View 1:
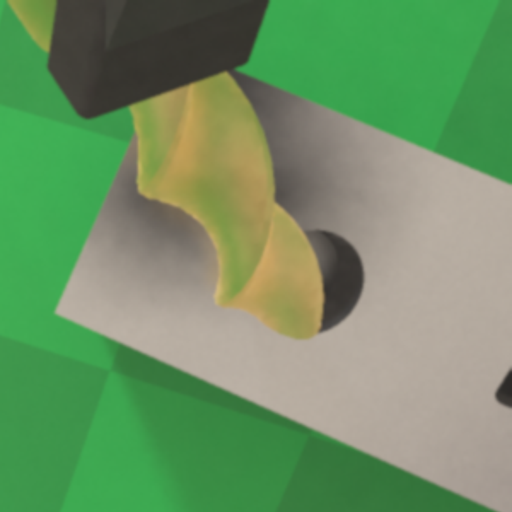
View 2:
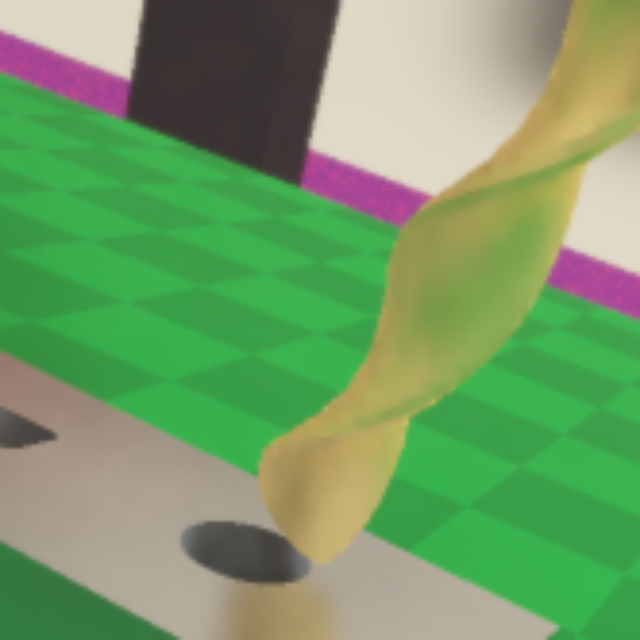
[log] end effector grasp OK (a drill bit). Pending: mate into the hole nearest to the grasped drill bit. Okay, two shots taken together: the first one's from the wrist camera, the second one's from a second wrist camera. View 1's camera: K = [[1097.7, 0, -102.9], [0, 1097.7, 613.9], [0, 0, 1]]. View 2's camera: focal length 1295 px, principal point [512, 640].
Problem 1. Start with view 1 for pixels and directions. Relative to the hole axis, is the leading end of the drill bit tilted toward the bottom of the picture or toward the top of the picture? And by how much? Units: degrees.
Down, 24°
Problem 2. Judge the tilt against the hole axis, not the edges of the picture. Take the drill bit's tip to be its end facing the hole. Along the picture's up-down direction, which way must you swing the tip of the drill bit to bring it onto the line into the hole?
Upward
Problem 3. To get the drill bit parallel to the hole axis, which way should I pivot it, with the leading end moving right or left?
Left
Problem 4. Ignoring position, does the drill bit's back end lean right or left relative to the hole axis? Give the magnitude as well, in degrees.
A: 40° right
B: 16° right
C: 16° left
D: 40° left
C
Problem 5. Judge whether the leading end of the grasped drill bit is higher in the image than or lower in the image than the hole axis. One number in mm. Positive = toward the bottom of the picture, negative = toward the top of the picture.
2.8
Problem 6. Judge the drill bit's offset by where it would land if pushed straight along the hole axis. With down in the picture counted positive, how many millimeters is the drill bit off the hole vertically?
2.8 mm
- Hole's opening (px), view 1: [309, 283]
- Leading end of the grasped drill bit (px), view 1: [280, 308]
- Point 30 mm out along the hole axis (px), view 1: [334, 302]
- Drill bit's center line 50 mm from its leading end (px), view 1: [172, 110]
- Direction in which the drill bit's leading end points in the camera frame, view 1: [0.49, 0.11, 0.86]
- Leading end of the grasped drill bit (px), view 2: [295, 515]
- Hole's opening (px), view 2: [246, 551]
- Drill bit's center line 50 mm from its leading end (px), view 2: [557, 138]
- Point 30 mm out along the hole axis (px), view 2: [315, 258]
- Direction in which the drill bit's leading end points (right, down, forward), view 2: [-0.50, 0.48, 0.72]
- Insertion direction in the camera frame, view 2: [-0.30, 0.85, 0.44]
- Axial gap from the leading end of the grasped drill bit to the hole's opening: 4.1 mm
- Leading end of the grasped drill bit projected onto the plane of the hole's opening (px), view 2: [286, 551]
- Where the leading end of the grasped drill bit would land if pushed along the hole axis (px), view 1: [278, 305]
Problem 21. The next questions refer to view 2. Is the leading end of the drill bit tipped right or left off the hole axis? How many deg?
Left, 13°
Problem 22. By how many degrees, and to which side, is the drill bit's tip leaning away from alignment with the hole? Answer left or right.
13 degrees, left
